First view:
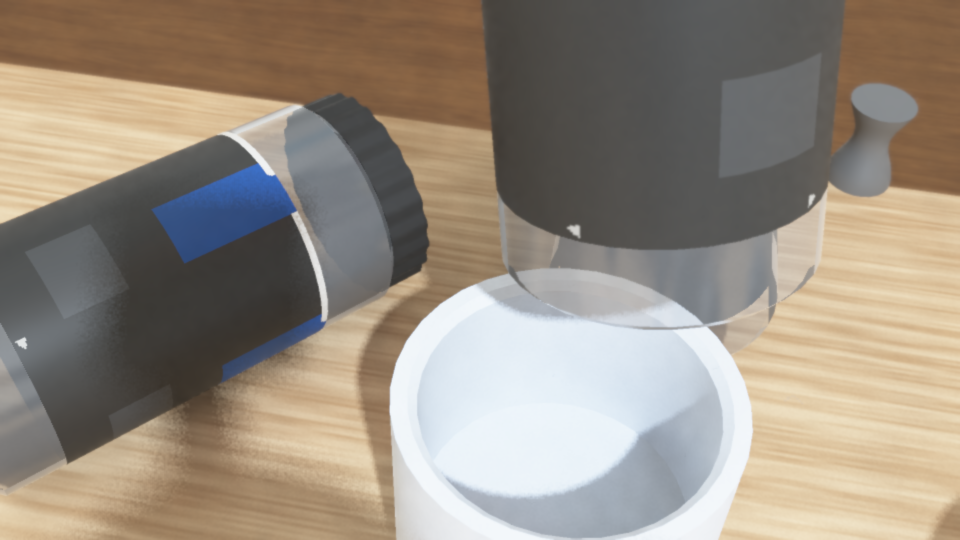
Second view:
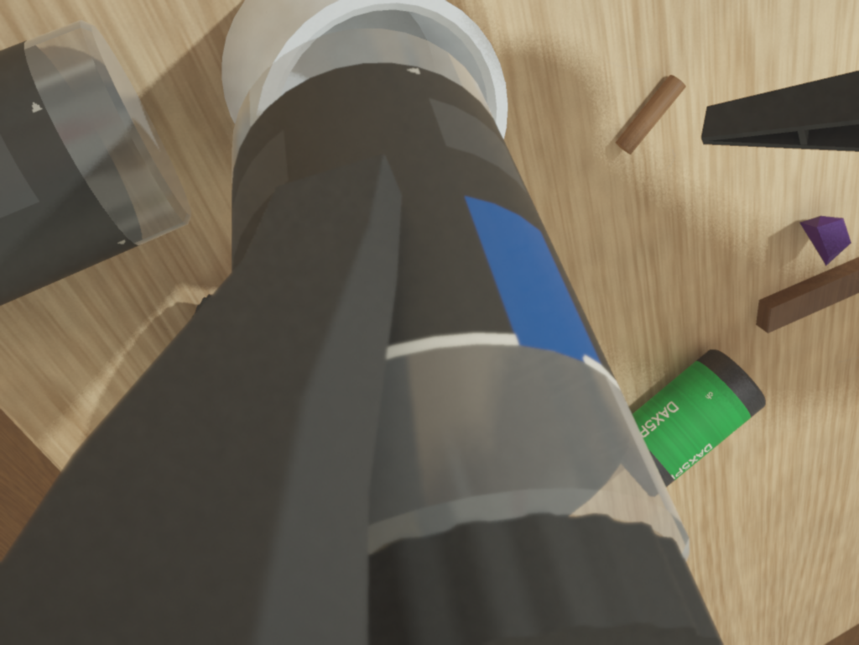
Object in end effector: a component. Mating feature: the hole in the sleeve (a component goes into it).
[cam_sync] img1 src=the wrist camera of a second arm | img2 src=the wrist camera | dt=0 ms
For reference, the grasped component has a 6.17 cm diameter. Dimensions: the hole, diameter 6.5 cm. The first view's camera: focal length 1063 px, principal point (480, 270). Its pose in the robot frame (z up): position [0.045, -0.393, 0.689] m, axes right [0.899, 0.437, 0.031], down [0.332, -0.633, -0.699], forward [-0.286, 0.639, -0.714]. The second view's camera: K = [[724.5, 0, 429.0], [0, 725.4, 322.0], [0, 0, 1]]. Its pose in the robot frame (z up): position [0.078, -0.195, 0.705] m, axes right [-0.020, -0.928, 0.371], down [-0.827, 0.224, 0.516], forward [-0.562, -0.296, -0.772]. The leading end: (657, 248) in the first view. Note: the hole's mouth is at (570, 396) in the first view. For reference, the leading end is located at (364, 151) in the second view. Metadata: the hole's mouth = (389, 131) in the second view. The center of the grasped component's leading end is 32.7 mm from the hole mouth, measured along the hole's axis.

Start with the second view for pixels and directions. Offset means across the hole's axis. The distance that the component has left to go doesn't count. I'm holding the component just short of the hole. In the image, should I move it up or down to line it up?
down

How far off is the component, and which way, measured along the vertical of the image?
8 mm toward the top

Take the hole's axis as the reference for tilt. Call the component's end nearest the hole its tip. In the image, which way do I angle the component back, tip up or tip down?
Tip down

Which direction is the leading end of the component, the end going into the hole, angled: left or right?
right

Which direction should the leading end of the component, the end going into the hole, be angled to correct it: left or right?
left

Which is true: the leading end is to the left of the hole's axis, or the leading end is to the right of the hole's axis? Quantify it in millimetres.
17 mm left

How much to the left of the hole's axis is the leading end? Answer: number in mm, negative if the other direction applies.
17
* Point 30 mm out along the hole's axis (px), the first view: (584, 300)
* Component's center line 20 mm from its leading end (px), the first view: (658, 156)
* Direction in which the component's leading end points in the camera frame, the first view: [0.08, 0.86, 0.50]
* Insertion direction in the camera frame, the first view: [-0.03, 0.70, 0.71]
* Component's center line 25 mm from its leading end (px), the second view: (379, 214)
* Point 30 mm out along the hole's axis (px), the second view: (427, 168)
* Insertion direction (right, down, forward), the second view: [-0.37, -0.52, 0.77]
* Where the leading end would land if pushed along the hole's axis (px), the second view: (328, 111)
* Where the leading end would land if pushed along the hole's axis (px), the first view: (635, 355)

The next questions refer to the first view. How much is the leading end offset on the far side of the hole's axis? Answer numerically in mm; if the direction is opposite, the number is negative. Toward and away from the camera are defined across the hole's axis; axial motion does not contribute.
15

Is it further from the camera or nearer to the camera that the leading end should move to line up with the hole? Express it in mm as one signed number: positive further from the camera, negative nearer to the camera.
-15

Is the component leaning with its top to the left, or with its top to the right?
Top to the left

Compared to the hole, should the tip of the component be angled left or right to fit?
Left.
